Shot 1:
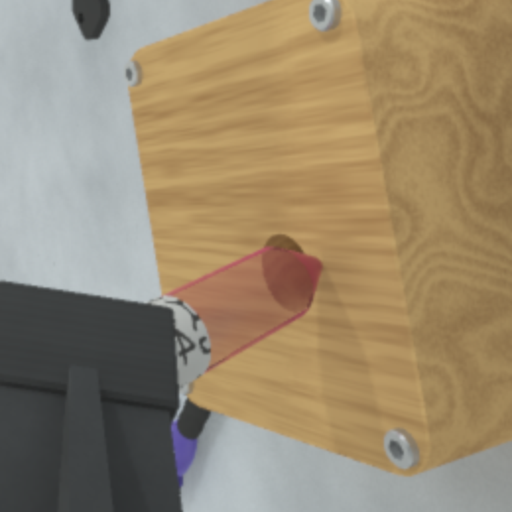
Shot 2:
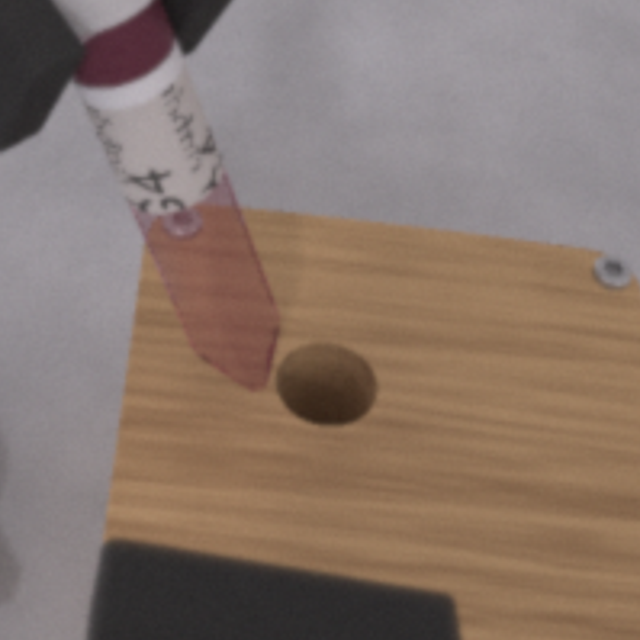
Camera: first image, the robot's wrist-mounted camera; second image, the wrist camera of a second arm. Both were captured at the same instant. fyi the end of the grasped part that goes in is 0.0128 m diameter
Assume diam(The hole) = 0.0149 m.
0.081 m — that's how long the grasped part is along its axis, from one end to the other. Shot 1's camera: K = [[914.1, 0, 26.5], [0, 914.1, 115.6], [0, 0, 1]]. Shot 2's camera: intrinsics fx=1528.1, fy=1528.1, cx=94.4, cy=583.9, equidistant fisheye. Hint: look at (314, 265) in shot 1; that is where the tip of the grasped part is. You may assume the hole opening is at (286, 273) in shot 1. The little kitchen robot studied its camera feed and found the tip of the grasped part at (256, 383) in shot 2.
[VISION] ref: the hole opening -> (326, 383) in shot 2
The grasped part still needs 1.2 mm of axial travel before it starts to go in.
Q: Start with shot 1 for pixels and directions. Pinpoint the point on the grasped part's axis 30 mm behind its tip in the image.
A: (214, 317)
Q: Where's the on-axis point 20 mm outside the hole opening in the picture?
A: (196, 293)
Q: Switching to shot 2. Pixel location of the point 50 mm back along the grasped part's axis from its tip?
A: (148, 117)
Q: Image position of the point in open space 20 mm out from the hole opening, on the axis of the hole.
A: (343, 297)
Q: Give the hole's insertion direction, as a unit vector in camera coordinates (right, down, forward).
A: [0.01, 0.46, 0.89]
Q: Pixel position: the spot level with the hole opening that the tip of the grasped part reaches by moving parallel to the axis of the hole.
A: (256, 388)
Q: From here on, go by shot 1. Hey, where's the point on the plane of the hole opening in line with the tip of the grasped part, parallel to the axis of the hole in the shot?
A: (319, 263)
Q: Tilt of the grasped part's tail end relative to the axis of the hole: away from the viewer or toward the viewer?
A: Toward
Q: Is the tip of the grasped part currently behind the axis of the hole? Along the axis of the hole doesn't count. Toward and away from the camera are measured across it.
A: No
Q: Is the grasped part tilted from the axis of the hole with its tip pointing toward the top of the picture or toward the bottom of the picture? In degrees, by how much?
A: Up, 8°
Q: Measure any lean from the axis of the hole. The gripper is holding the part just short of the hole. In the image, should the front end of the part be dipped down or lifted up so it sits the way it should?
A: down
